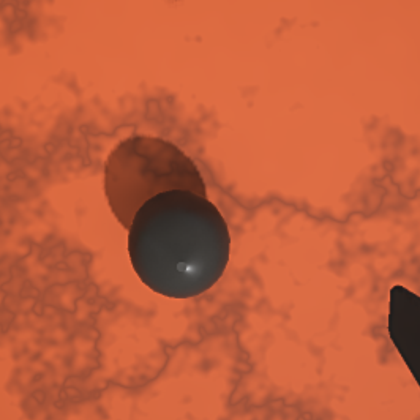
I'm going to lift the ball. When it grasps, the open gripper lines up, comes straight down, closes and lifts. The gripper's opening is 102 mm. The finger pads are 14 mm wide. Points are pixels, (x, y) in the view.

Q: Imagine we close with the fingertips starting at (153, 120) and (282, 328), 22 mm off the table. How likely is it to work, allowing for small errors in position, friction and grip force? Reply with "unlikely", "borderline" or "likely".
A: borderline
